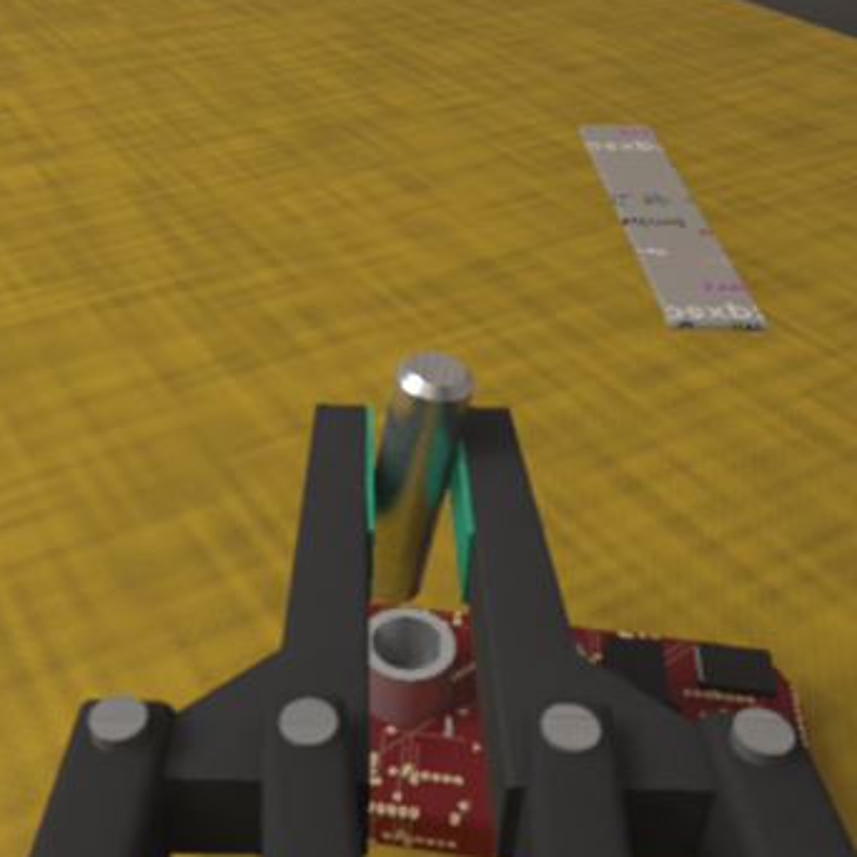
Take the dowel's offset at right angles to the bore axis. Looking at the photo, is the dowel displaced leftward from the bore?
Yes

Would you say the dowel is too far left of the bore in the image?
Yes

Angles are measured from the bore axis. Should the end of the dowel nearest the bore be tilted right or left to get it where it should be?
right

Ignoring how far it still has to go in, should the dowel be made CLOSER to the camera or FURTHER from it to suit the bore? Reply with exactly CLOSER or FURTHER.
FURTHER
